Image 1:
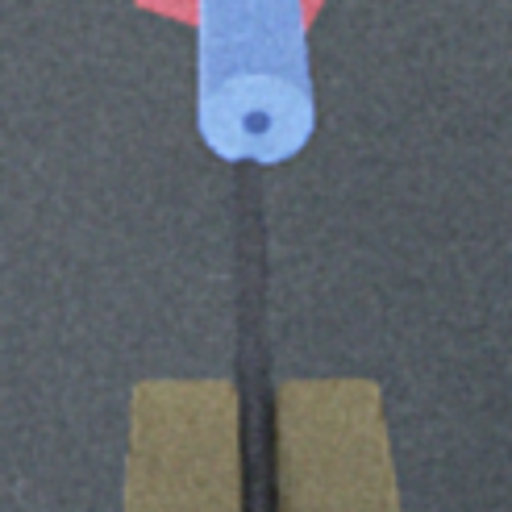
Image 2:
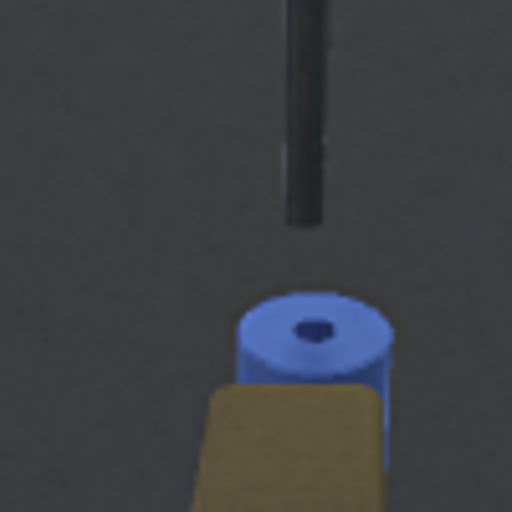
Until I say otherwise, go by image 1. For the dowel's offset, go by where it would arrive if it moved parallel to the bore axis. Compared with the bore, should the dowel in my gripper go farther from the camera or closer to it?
It should go farther from the camera.
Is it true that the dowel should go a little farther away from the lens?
Yes
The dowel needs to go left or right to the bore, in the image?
Right
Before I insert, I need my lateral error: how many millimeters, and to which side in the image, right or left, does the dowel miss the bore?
1.6 mm, left
